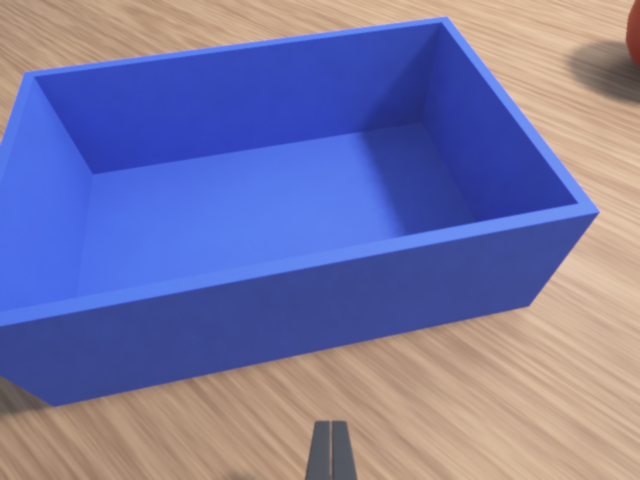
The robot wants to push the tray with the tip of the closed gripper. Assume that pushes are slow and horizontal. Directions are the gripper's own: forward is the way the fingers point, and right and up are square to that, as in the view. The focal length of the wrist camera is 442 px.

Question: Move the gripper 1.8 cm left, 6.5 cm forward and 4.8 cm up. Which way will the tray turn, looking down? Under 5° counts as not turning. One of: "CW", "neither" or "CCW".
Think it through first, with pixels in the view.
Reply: The push goes from [330, 428] to [278, 187].
In the view, it goes mostly up.
The center of mass is at [276, 201]. Projected to the push's height, it's at [272, 174].
The push's line passes through the center of mass.
Pushing up, through the center of mass, slides it with almost no turn.
Answer: neither
